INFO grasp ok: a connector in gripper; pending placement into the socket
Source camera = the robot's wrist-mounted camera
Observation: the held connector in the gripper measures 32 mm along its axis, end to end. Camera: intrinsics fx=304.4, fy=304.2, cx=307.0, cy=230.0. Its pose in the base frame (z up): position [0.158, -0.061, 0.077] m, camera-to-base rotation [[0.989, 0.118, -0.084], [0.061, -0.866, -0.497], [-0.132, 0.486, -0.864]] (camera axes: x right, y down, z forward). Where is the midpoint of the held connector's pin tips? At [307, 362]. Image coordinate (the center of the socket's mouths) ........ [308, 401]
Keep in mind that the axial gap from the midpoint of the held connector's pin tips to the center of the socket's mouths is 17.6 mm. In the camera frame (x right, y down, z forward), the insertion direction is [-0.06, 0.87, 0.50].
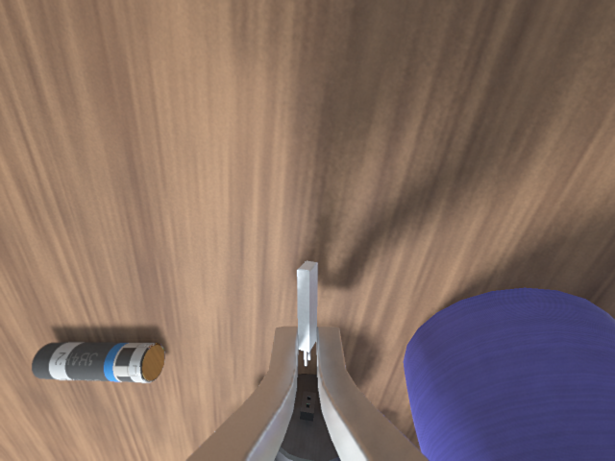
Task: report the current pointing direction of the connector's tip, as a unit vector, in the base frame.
[0.09, -0.98, 0.20]
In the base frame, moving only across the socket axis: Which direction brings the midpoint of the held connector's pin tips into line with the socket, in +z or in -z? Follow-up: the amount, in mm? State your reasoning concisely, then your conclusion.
Move right ≈ 1.5 mm, along [1.00, 0.00, -0.04]
Move away from the camera ≈ -1.6 mm, along [-0.04, 0.00, -1.00]
z: 1.5 × -0.04 + -1.6 × -1.0 = 1.5 mm
Answer: 1.5 mm +z
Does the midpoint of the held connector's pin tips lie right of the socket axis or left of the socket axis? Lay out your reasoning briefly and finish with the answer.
Tip at [307, 362], socket at [308, 401]
Gap along the axis ≈ 17.6 mm
Pushed straight in, it lands at [304, 396]
Its miss has a component of 4.7 px left
Scale that way ≈ 3.06 px/mm
Offset = 4.7 / 3.06 = 1.5 mm
Answer: Left
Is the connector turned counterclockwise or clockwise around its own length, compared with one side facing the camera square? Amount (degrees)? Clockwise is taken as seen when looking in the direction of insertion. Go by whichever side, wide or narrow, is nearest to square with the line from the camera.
22° clockwise
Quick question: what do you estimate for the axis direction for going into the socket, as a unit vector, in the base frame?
[0.00, -1.00, 0.00]
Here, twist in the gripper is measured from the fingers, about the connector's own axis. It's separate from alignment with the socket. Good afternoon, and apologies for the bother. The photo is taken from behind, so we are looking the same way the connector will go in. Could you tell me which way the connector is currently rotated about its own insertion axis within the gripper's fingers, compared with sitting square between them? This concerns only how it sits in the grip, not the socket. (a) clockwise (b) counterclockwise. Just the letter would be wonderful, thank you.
a
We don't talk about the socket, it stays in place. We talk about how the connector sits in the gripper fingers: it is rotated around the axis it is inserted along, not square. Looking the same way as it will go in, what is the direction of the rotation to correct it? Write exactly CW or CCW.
CCW
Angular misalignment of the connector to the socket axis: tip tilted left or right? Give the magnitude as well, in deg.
5° right
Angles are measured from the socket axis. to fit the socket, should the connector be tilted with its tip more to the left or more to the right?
left
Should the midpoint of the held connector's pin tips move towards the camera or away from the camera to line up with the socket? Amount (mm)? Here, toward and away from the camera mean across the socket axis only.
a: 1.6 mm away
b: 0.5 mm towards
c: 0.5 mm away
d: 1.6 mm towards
d
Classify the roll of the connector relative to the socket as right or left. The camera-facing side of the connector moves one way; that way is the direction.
Left
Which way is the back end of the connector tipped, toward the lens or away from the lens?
Away from the lens
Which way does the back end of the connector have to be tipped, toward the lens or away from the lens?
Toward the lens
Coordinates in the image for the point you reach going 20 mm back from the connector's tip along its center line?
[307, 303]
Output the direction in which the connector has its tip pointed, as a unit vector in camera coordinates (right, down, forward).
[0.00, 0.95, 0.31]
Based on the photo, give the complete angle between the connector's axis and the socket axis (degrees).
12
